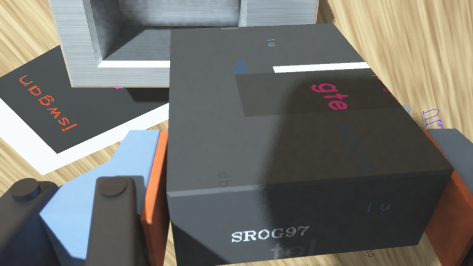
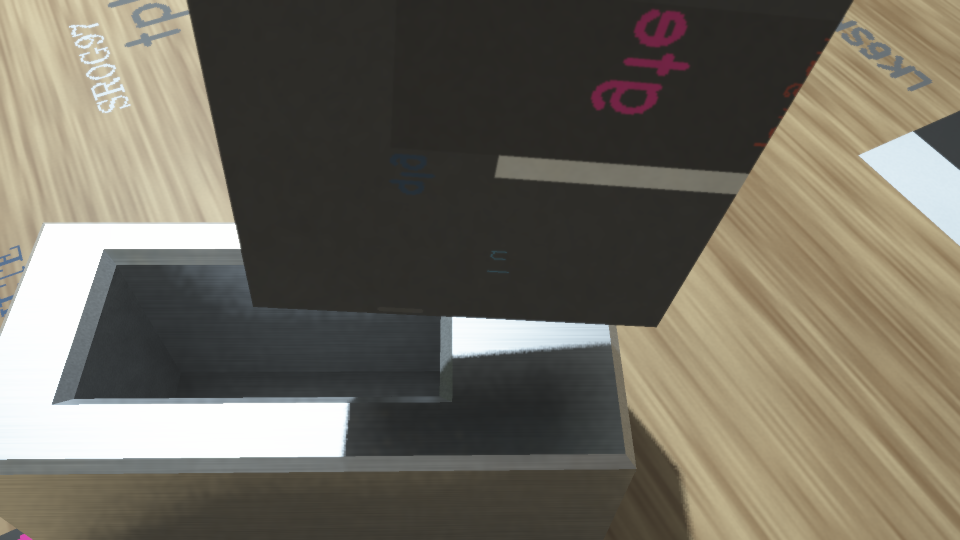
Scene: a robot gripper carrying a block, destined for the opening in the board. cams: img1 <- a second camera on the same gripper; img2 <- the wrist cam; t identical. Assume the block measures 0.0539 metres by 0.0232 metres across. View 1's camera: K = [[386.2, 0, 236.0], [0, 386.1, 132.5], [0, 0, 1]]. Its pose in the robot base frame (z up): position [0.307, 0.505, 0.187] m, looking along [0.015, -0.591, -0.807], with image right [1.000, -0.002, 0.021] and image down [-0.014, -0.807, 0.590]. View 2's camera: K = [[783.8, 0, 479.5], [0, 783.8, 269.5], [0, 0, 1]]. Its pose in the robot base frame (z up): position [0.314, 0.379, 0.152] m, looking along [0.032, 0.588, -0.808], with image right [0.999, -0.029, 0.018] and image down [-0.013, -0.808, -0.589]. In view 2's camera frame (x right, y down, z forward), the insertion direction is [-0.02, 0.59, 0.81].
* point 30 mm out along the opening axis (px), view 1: [156, 67]
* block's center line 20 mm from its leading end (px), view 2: [476, 152]
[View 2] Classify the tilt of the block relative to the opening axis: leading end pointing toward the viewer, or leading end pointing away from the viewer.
away
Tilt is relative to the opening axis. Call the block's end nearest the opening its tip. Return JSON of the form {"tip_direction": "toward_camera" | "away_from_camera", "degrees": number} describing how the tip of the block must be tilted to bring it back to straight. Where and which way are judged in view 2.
{"tip_direction": "toward_camera", "degrees": 3}
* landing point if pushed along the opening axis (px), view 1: [249, 35]
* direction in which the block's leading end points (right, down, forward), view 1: [-0.12, -0.61, 0.79]
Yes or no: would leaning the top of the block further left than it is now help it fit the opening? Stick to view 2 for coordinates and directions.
yes
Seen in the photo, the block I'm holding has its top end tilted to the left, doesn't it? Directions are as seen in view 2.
No
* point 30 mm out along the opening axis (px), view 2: [221, 198]
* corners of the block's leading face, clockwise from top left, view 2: [280, 178], [630, 202], [650, 325], [259, 305]
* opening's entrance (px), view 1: [168, 32]
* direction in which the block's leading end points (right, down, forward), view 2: [-0.12, 0.57, 0.82]
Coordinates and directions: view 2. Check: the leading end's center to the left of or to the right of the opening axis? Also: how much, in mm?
30.4 mm right
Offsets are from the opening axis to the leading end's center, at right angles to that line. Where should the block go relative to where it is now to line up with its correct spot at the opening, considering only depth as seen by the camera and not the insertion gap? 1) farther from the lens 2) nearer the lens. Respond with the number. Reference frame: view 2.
1
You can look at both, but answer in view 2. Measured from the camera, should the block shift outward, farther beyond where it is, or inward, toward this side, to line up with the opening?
Outward
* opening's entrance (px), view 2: [267, 320]
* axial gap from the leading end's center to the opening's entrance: 20.2 mm
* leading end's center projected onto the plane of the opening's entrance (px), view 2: [460, 325]
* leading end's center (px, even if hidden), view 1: [252, 57]
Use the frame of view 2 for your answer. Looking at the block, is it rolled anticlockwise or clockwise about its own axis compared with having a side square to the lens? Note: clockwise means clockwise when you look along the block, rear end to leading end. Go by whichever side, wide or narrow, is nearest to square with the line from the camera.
anticlockwise
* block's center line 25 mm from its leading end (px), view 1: [265, 95]
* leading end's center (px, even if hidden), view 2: [460, 249]
